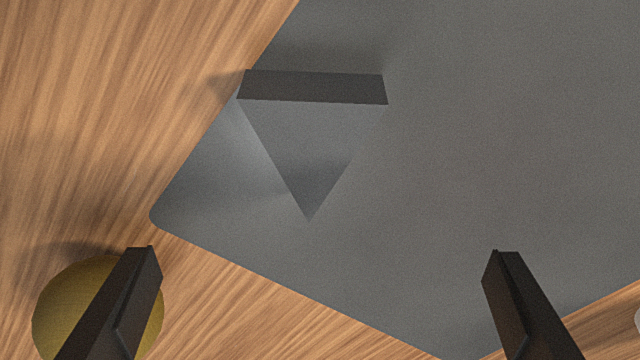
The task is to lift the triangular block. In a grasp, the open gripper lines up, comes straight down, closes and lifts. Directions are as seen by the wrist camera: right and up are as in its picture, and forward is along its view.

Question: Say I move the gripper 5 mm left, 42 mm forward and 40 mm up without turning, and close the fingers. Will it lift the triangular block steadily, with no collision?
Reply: Yes.

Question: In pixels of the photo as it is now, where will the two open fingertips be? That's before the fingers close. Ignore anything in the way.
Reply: [184, 140] and [432, 143]

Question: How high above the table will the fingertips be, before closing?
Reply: 22 mm
